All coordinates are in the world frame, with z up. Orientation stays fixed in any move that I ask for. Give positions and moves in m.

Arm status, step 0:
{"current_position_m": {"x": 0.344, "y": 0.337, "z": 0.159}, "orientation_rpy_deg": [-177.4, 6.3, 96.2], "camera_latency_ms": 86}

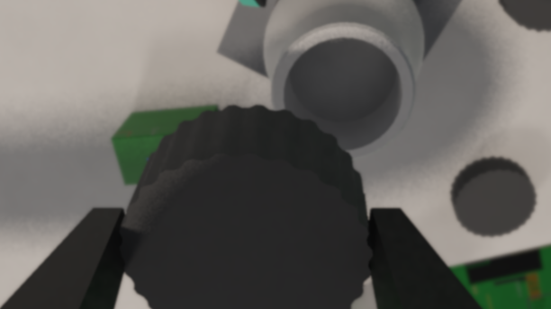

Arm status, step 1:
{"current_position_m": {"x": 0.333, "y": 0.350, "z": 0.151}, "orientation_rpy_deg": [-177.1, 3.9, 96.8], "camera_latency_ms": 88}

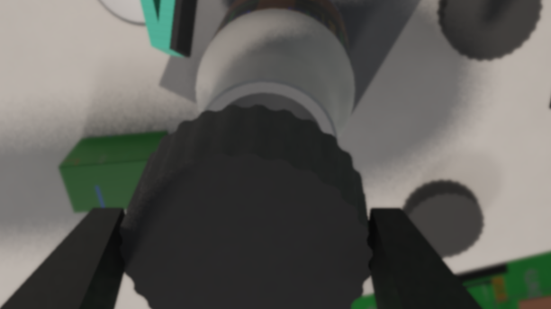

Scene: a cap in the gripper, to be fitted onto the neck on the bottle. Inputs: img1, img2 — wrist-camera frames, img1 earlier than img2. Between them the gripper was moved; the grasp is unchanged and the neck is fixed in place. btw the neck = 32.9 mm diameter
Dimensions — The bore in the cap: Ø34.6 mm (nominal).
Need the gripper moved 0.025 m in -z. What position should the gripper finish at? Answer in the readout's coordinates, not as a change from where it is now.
{"x": 0.333, "y": 0.350, "z": 0.126}
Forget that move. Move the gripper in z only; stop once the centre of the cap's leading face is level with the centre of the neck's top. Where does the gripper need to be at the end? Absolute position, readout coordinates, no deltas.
{"x": 0.333, "y": 0.350, "z": 0.116}
